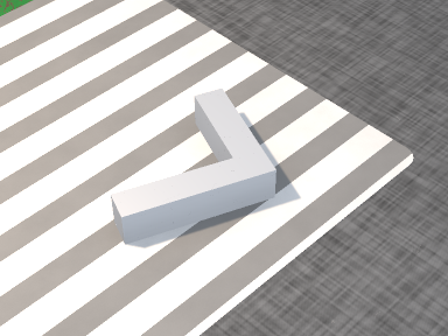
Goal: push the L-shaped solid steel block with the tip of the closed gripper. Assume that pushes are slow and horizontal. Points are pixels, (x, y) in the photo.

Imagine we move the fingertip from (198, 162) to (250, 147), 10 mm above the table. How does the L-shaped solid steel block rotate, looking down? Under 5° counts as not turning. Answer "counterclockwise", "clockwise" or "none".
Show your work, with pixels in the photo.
In the photo, it goes mostly right.
The center of mass is at (208, 171). Projected to the push's height, it's at (208, 176).
The push's line passes above the center of mass.
Pushing right, above the center of mass, turns it clockwise.
Answer: clockwise
